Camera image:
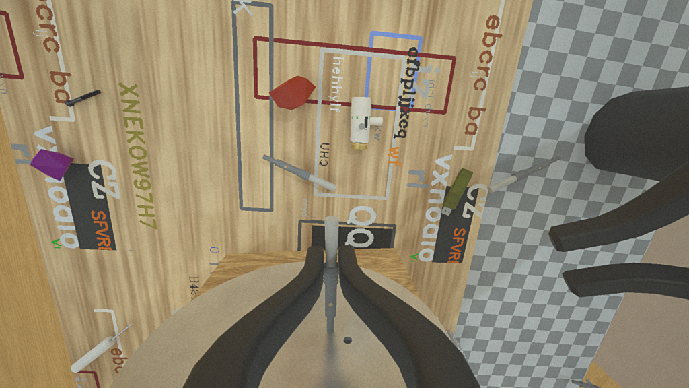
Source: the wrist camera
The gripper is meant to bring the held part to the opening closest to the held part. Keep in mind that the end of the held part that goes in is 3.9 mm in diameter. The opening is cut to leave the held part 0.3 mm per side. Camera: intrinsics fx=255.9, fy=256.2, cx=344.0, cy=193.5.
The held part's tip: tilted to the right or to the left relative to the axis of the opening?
Left
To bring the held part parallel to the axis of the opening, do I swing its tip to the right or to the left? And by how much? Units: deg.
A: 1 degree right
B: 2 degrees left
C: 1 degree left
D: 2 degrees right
D
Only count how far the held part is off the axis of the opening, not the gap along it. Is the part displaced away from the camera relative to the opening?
Yes
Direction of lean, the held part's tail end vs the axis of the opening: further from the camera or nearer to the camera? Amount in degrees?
Nearer, 1 degree
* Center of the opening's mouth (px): (347, 340)
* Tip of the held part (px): (330, 331)
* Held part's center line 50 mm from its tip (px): (331, 246)
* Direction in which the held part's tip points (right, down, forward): [-0.03, 0.95, 0.30]
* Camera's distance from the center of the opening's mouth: 14.9 cm
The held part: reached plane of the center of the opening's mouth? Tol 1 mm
Yes
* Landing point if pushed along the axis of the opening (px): (330, 331)
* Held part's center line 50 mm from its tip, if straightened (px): (328, 244)
